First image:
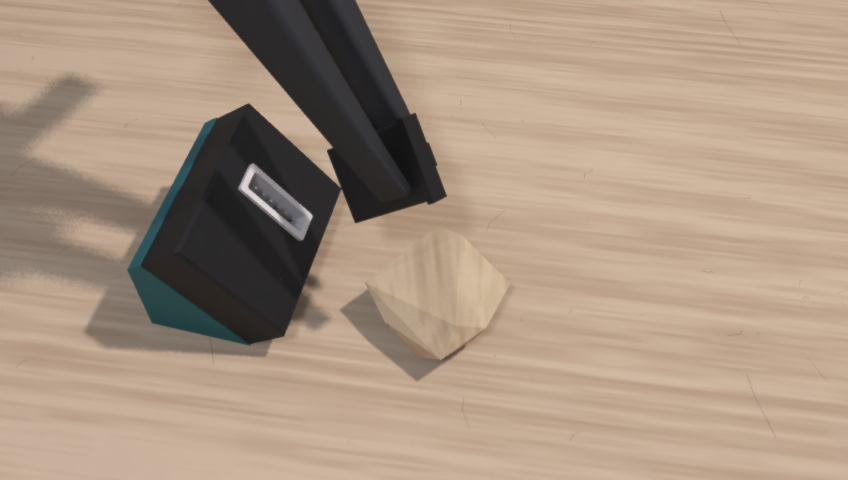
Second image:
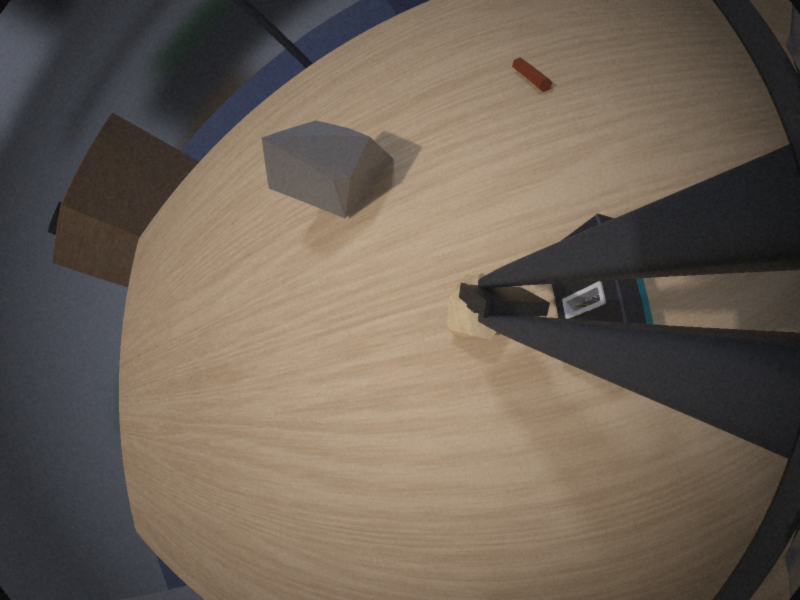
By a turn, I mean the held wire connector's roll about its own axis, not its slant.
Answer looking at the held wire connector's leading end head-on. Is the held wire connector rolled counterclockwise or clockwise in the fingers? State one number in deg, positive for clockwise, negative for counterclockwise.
-18

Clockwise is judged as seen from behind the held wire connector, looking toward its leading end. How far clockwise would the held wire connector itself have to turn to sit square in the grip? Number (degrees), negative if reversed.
-18

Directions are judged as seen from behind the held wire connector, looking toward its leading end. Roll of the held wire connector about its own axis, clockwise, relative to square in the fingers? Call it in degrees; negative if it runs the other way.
+18

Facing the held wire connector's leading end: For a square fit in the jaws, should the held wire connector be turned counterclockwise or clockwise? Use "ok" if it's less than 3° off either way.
Clockwise
